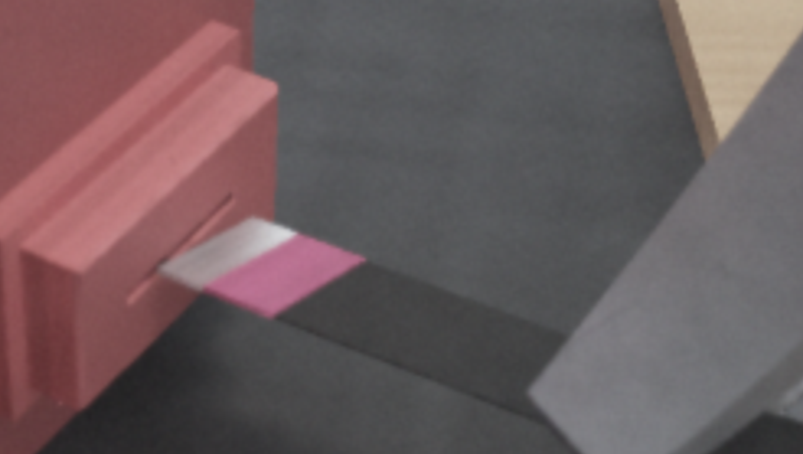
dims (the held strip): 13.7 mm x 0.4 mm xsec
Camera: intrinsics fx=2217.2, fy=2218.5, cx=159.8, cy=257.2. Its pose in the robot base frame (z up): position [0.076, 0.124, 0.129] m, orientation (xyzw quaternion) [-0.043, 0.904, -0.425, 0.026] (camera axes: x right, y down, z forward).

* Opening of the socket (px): (184, 244)
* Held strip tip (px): (206, 244)
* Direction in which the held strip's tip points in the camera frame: [-0.83, -0.32, 0.46]
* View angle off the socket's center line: 64.6 degrees
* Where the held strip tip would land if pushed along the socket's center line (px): (199, 241)

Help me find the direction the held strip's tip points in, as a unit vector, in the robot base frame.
[0.88, -0.47, -0.04]

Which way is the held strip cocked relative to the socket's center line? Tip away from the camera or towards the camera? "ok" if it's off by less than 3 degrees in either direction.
ok

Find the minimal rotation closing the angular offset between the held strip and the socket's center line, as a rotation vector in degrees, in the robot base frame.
[-1, -2, 0]

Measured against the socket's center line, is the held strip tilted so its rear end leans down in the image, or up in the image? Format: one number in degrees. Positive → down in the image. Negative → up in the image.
-1.5

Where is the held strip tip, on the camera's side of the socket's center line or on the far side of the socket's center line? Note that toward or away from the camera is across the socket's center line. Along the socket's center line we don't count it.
Far side

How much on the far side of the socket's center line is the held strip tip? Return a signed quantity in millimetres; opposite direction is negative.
2.3

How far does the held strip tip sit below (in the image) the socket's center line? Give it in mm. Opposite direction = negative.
-0.6

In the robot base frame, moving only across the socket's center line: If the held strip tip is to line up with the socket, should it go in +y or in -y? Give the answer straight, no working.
+y

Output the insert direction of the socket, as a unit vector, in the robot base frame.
[0.88, -0.47, 0.00]

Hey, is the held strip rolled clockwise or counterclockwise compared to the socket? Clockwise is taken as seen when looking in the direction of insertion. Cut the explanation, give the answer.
Clockwise
